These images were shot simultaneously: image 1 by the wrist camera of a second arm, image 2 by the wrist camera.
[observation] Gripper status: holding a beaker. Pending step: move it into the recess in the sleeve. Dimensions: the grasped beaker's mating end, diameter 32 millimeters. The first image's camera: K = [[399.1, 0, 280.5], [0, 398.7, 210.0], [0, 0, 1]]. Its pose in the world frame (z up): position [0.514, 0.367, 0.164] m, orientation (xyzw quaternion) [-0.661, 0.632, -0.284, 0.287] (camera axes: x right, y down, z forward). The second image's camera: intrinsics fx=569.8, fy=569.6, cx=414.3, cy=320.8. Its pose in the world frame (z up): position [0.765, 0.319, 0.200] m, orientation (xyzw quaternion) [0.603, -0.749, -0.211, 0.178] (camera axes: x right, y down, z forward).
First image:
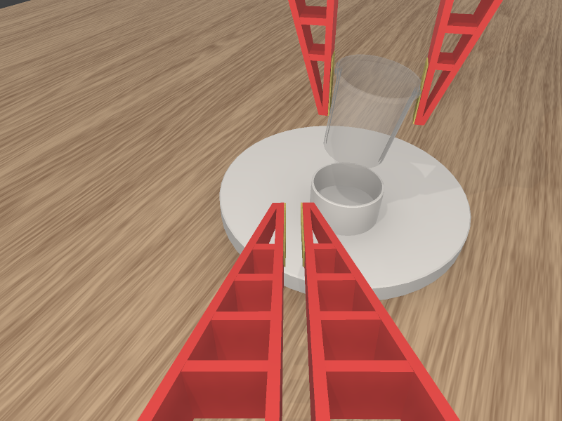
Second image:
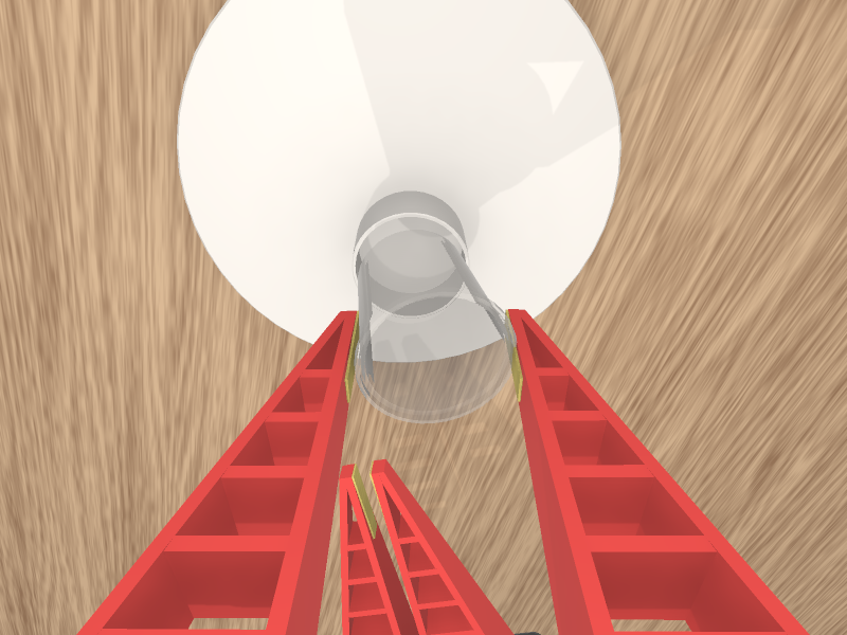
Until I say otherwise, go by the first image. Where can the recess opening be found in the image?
(347, 183)
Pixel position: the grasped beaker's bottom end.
(354, 148)
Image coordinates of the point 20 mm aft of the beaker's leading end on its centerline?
(365, 114)
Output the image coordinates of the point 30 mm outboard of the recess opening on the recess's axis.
(355, 134)
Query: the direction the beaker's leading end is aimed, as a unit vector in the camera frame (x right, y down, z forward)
[-0.14, 0.68, 0.71]
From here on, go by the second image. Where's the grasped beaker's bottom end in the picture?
(411, 279)
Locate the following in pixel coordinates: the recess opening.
(410, 269)
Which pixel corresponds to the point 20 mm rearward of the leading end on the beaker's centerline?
(423, 316)
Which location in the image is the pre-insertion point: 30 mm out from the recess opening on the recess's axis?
(411, 317)
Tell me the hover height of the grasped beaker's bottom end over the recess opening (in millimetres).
18.3 mm
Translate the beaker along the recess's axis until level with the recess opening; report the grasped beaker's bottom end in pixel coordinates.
(411, 252)
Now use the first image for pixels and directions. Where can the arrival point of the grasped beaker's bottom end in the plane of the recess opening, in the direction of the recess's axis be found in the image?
(349, 176)
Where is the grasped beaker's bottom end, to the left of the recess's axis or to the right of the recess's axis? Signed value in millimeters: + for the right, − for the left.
0.4
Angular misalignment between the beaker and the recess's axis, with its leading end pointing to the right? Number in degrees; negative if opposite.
-8
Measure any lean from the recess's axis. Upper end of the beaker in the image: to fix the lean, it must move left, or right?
left
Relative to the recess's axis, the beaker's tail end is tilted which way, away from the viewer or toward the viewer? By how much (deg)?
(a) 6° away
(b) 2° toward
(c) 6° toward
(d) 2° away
b
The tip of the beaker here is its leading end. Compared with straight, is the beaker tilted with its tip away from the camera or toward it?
It's tilted with its tip away from the camera.
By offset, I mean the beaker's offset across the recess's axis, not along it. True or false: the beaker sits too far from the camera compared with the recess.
True
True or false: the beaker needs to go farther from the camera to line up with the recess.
False
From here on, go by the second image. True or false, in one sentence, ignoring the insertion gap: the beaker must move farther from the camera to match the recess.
True, it must move farther from the camera.
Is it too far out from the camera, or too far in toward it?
Too far in toward the camera, 5.8 mm.
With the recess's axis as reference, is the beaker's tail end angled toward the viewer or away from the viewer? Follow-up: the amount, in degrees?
away, 2°
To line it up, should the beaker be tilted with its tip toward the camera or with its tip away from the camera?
Tilt it 2° with its tip away from the camera.
